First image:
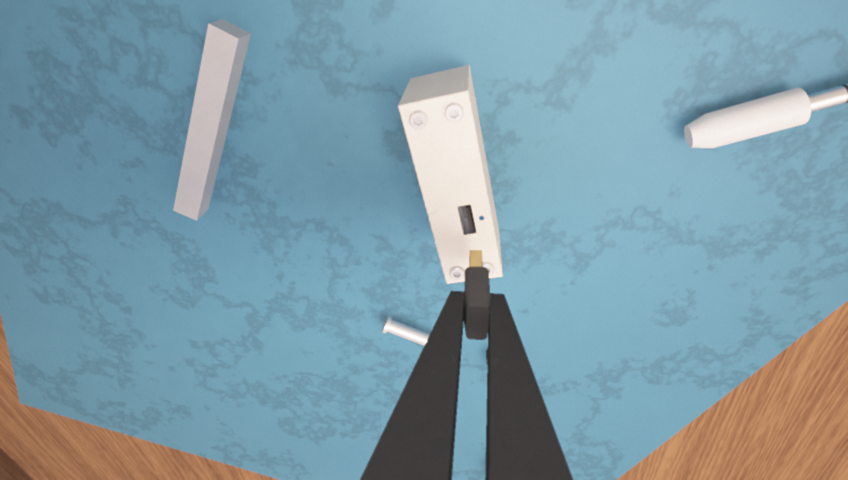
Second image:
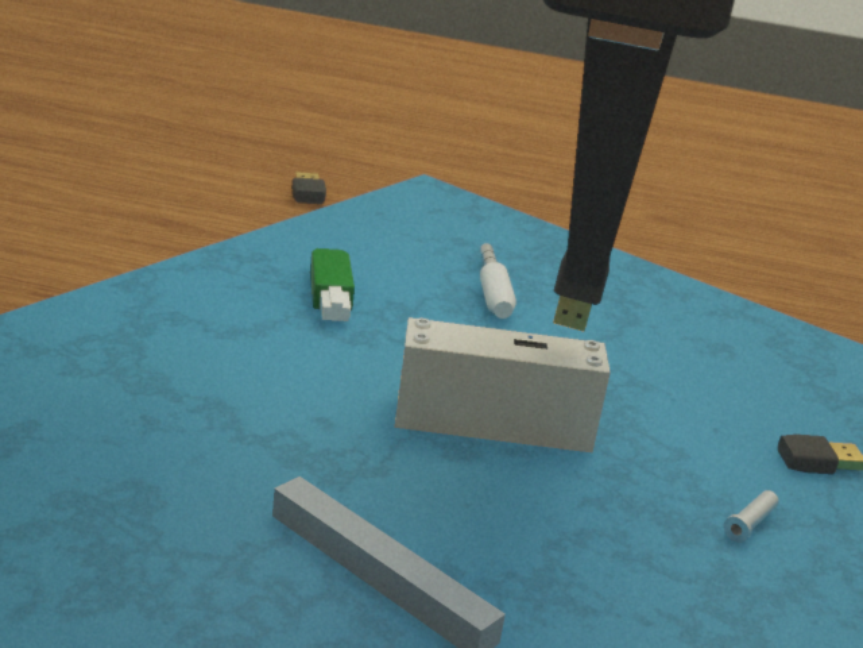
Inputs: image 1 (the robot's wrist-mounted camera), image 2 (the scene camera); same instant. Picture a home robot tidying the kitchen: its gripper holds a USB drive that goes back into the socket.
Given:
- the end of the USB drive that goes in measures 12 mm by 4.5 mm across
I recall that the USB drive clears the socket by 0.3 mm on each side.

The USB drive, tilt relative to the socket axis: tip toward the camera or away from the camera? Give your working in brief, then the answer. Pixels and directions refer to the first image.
If it were straight, the USB drive would be seen about 36° from end-on
It's seen about 40° from end-on
Its rear end leans 40 - 36 = 4° away from the camera, so its tip points toward the camera
=> toward

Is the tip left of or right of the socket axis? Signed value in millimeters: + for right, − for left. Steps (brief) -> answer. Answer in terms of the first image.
Tip at (475, 262), socket at (467, 220)
Gap along the axis ≈ 9.3 mm
Pushed straight in, it lands at (475, 247)
Its miss has a component of 8.5 px right
Scale that way ≈ 2.69 px/mm
Offset = 8.5 / 2.69 = 3.2 mm
=> 3.2

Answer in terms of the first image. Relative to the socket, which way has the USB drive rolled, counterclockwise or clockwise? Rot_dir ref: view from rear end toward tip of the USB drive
clockwise

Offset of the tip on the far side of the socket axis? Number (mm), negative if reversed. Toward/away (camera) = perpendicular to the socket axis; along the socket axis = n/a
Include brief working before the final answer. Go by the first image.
The first image: tip at (475, 262), socket at (467, 220)
The second image: tip at (569, 325), socket at (530, 344)
Let g be the gap along the axis, d the offset away from the first image's camera, and s the offset to the right in the first image
s ≈ 3.1 mm
In the first image it looks 15.3 mm out along the axis: 0.52 g + 0.86 d - 0.02 s = 15.3
In the second image it looks 9.3 mm out along the axis: 0.89 g - 0.03 d + 0.45 s = 9.3
Solving: g = 9.3 mm, d = 12.2 mm
=> 12.2

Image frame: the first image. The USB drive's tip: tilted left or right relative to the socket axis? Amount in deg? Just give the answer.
left, 1 degree
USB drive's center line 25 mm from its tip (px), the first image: (476, 312)
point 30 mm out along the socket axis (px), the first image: (465, 269)
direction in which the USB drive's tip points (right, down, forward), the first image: [0.07, -0.60, 0.80]
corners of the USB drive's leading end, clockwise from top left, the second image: (554, 318), (586, 327), (584, 332), (552, 323)
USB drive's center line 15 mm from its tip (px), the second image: (579, 288)
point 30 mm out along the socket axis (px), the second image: (544, 270)
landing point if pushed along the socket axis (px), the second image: (564, 347)
